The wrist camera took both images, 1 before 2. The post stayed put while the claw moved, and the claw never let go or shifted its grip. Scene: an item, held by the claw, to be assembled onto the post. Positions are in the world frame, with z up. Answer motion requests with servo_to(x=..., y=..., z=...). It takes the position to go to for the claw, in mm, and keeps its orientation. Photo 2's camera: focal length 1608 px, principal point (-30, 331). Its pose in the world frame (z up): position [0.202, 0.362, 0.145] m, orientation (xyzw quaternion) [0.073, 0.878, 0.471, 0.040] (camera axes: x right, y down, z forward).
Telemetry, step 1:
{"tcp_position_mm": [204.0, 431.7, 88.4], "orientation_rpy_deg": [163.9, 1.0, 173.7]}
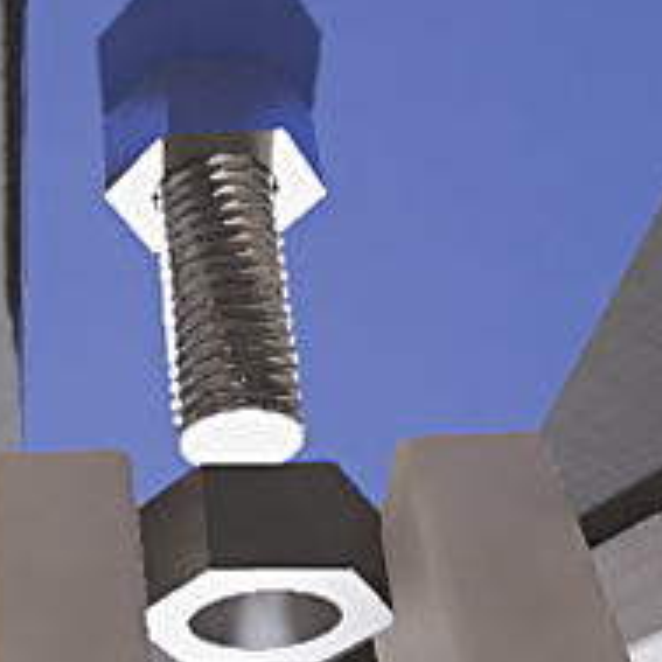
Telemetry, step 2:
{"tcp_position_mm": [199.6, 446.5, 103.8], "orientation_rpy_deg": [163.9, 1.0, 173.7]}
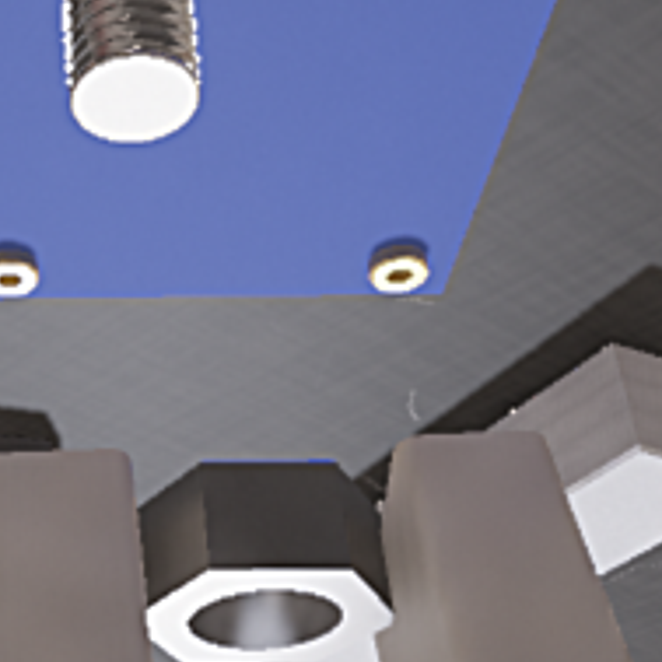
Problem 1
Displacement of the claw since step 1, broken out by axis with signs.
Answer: [-4.4, 14.8, 15.4]

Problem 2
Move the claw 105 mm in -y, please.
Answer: servo_to(x=199.6, y=341.5, z=103.8)
